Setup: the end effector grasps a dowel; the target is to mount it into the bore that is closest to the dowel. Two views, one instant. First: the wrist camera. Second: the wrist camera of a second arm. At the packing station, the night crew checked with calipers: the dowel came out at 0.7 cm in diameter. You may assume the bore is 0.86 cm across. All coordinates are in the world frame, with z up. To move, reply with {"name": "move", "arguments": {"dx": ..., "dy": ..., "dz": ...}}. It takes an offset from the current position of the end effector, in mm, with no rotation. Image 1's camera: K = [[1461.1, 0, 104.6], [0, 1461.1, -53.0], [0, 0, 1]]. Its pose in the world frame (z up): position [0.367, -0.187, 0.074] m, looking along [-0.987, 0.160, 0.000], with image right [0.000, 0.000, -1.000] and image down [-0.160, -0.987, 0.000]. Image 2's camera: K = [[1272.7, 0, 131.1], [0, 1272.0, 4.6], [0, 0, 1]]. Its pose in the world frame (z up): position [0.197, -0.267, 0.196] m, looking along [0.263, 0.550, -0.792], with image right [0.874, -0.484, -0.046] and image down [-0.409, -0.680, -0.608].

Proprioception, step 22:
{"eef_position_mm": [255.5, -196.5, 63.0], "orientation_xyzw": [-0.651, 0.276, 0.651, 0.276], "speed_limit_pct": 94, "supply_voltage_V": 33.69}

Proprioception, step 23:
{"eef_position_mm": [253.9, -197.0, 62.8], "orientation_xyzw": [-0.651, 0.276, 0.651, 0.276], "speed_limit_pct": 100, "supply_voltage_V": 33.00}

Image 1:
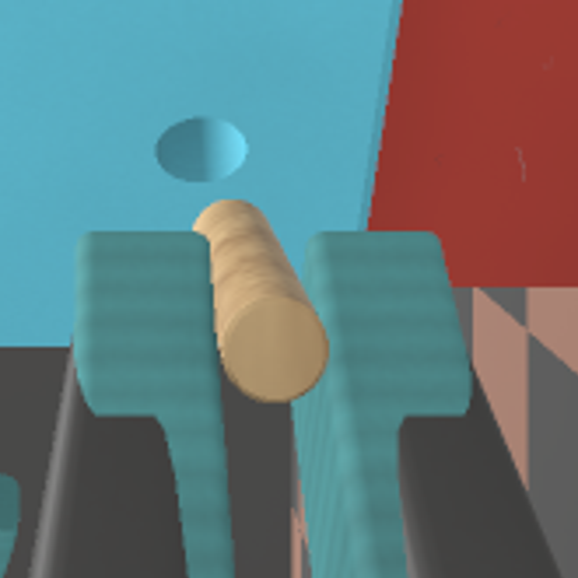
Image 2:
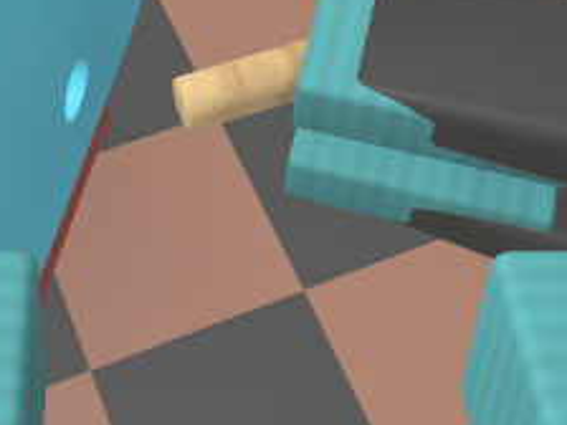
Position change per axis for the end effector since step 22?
[-1.6, -0.5, -0.2]
